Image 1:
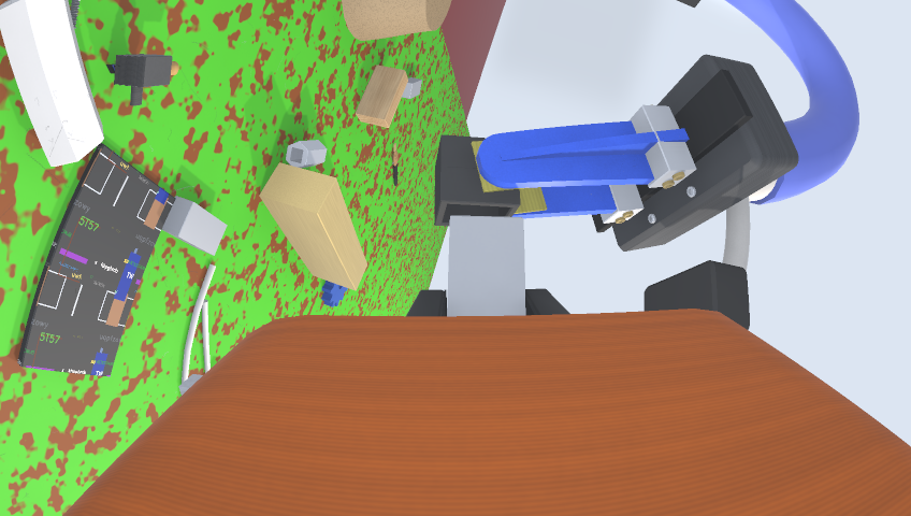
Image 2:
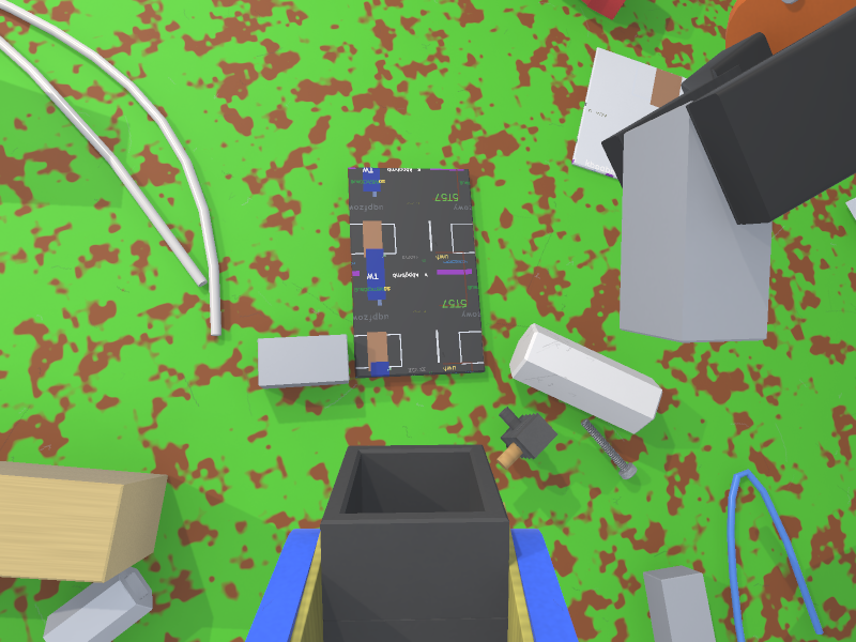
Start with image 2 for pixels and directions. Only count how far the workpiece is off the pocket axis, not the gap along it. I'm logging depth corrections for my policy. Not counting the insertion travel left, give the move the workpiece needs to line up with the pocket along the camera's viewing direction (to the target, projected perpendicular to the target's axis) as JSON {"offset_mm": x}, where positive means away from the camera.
{"offset_mm": -17}

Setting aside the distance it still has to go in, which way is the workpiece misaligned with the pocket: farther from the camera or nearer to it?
Farther

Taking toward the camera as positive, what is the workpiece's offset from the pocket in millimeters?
-17 mm

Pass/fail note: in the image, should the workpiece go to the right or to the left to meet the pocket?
To the left

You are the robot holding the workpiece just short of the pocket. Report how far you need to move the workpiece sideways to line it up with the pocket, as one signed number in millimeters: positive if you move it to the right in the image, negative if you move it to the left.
-43 mm

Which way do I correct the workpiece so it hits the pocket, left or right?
left

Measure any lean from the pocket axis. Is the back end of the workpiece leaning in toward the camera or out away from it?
away
